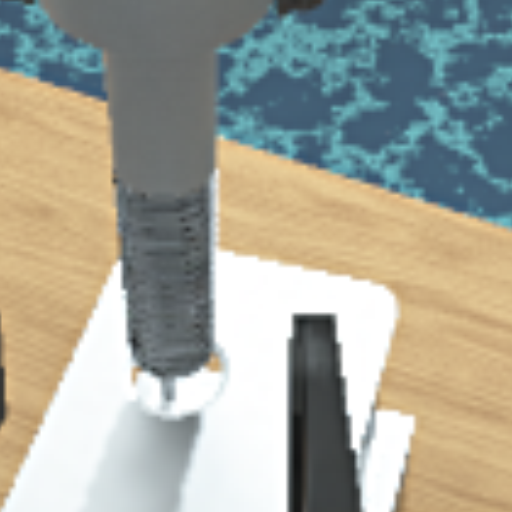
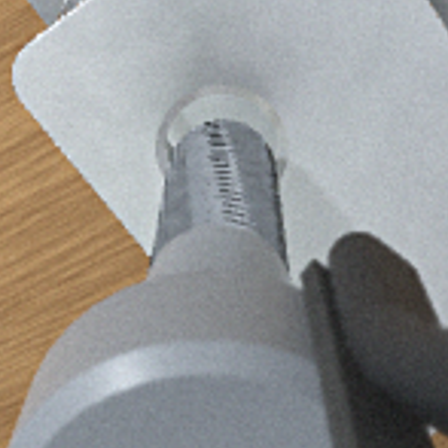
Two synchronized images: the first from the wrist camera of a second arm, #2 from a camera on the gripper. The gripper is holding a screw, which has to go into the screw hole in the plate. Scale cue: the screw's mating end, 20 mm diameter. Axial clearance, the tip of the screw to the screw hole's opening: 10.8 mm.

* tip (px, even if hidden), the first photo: (172, 346)
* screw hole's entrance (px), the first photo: (176, 371)
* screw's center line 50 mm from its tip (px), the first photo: (166, 194)
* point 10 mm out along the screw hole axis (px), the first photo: (172, 347)
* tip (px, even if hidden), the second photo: (222, 170)
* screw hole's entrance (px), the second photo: (222, 149)
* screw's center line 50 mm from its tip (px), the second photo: (219, 269)
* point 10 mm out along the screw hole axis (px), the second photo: (221, 168)
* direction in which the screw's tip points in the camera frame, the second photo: [0.03, -0.37, 0.93]
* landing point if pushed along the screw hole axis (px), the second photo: (223, 150)
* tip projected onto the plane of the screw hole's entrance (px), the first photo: (176, 372)
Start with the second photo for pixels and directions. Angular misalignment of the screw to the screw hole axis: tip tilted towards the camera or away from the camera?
away
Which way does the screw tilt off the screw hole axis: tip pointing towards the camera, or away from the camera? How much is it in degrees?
away, 5°
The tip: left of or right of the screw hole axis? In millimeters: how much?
0 mm
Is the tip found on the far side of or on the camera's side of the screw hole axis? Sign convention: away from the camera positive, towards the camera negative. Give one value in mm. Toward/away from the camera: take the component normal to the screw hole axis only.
0
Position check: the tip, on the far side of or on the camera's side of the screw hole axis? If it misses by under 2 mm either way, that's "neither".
neither
